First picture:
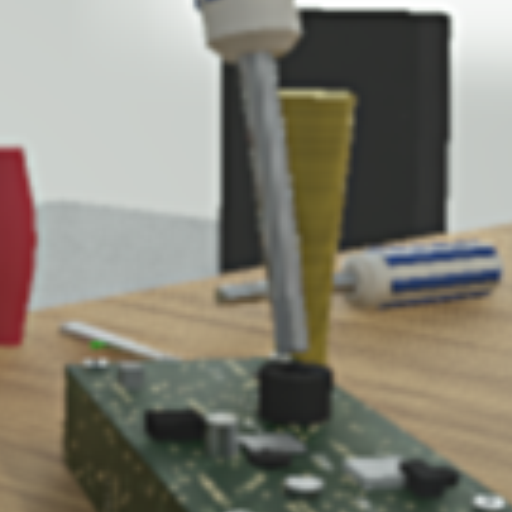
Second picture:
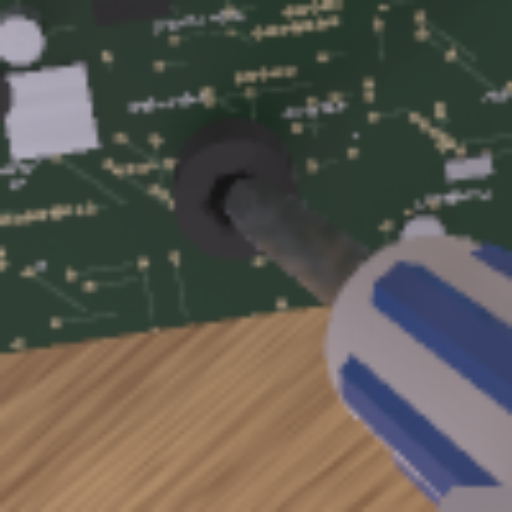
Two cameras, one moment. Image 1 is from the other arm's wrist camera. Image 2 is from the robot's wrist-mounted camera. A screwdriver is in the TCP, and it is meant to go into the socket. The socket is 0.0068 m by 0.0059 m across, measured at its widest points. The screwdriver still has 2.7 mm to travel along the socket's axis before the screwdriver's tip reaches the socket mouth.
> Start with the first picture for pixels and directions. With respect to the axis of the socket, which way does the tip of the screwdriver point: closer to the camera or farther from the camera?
Closer
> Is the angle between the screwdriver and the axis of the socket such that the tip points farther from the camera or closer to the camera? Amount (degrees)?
Closer, 11°
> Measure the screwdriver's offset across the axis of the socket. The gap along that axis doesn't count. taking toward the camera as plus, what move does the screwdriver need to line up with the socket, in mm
+1.3 mm
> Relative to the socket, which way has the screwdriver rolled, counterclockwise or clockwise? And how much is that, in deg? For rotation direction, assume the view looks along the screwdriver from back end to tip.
Clockwise, 9°
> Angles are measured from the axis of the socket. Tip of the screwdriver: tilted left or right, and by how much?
Right by 9°
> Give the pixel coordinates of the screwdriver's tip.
(291, 353)
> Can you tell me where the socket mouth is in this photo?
(296, 369)
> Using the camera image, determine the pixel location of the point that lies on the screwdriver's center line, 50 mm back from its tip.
(259, 82)
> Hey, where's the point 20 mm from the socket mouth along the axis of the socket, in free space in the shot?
(300, 260)
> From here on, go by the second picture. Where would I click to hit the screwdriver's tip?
(250, 202)
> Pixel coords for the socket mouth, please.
(236, 200)
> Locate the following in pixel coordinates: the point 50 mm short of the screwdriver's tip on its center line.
(396, 315)
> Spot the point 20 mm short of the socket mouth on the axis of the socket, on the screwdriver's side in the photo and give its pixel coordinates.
(241, 261)
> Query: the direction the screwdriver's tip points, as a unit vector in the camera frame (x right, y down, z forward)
[-0.26, -0.29, 0.92]
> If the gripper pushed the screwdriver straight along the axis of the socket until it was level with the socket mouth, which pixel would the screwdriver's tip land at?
(249, 195)
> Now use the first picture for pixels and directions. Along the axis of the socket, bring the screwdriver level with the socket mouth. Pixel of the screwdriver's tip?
(291, 367)
